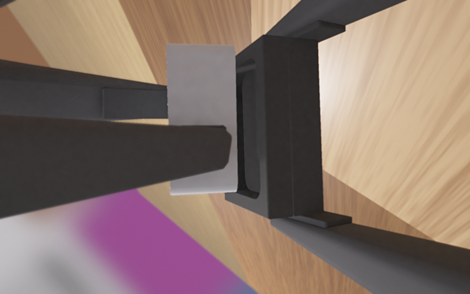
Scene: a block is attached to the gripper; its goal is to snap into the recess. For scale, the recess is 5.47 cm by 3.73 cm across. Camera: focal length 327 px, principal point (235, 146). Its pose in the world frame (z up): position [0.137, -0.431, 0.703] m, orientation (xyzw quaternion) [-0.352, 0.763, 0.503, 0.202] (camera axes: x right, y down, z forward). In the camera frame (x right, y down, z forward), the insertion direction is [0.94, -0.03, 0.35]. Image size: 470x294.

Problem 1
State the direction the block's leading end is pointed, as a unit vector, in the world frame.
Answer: [-0.65, -0.18, -0.74]

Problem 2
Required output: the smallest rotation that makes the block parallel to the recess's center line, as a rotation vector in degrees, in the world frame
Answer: [8, -3, -6]

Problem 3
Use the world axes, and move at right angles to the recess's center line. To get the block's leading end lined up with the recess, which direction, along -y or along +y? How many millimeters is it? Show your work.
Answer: Move toward the bottom of the picture ≈ 4.3 mm, along [-0.75, 0.30, 0.59]
Move to the far side ≈ 5.1 mm, along [0.23, 0.95, -0.19]
y: 4.3 × 0.3 + 5.1 × 0.95 = 6.1 mm
Answer: +y, 6.1 mm

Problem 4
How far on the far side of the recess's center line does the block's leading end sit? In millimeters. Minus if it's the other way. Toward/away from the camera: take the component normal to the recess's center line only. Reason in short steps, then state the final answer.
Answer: Leading end at (228, 120), recess at (240, 130)
Gap along the axis ≈ 7.0 mm
Pushed straight in, it lands at (244, 120)
Its miss has a component of 4.6 px to the near side
Scale that way ≈ 0.89 px/mm
Offset = 4.6 / 0.89 = 5.2 mm
Answer: -5.2

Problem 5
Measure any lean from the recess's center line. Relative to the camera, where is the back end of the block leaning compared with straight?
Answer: Away from the camera

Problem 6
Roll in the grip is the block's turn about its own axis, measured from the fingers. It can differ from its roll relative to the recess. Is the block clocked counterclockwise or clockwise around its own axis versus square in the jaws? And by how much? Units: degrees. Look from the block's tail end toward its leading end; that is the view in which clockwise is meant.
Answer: Counterclockwise, 22 degrees

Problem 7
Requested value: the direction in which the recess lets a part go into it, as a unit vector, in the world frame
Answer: [-0.62, 0.00, -0.78]

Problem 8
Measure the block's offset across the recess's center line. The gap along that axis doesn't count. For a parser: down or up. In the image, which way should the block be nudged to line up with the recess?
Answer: down

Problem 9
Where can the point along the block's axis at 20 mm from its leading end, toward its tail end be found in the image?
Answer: (178, 121)

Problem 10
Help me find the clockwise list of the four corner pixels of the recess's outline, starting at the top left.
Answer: (224, 75), (256, 54), (261, 201), (227, 190)

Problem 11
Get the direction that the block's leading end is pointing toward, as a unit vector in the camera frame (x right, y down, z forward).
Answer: [0.98, -0.03, 0.17]

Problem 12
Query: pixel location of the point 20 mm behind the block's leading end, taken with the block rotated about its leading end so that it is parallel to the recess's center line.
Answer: (179, 120)

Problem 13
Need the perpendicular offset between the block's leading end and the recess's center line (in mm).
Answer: 6.7 mm
